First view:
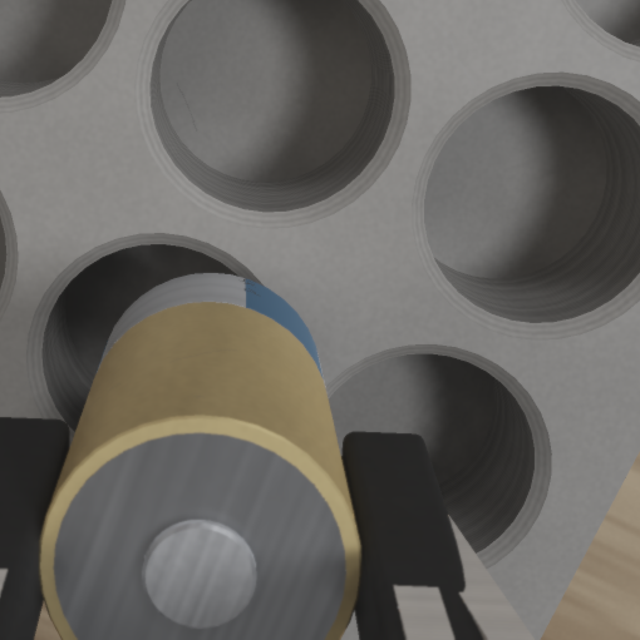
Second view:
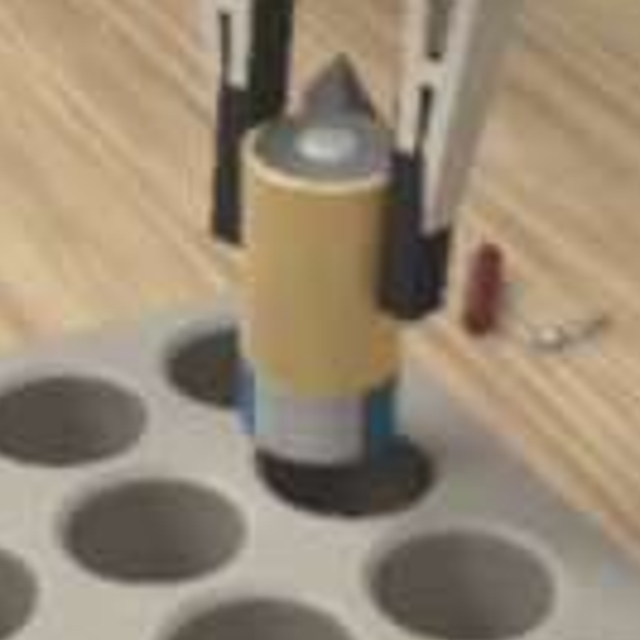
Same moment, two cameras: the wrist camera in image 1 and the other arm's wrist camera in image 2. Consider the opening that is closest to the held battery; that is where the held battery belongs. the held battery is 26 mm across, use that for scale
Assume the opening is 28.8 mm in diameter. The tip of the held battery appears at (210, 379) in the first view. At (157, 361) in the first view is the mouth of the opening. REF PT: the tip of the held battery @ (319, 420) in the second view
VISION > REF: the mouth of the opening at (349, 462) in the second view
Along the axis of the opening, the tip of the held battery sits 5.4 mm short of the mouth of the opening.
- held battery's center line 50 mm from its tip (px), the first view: (199, 570)
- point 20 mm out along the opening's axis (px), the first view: (148, 415)
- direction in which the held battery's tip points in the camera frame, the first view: [0.03, -0.23, 0.97]
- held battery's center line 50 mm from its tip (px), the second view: (328, 147)
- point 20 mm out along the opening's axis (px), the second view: (352, 361)
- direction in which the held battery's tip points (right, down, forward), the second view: [-0.06, 0.79, 0.60]
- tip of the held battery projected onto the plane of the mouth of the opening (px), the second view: (319, 446)
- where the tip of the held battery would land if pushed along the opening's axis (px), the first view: (211, 365)
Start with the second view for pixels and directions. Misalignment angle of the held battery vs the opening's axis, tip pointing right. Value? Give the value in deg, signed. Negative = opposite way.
-1
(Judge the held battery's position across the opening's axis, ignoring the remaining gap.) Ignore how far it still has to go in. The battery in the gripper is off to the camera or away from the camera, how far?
Away from the camera, 4.3 mm.
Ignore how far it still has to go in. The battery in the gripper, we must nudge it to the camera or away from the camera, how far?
To the camera, 4.3 mm.
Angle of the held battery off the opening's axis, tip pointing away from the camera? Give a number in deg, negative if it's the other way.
0
